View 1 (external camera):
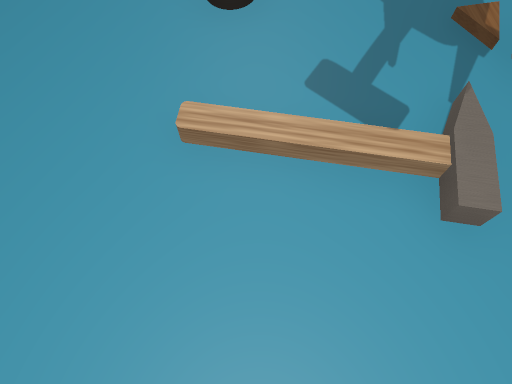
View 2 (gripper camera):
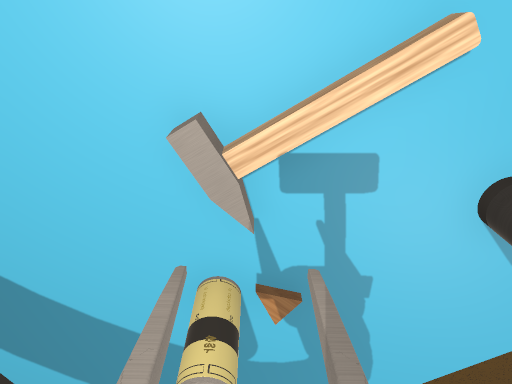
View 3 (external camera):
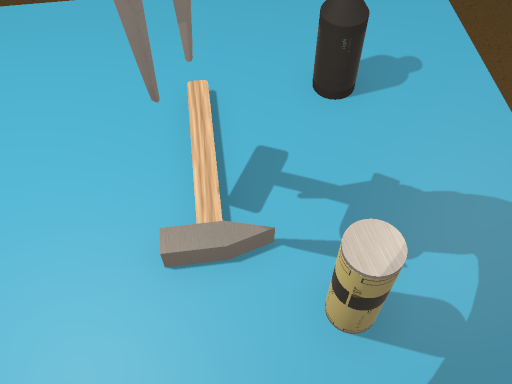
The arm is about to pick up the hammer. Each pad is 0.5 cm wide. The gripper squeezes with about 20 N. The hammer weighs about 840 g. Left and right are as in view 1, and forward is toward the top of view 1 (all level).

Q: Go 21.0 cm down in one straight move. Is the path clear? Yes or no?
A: No
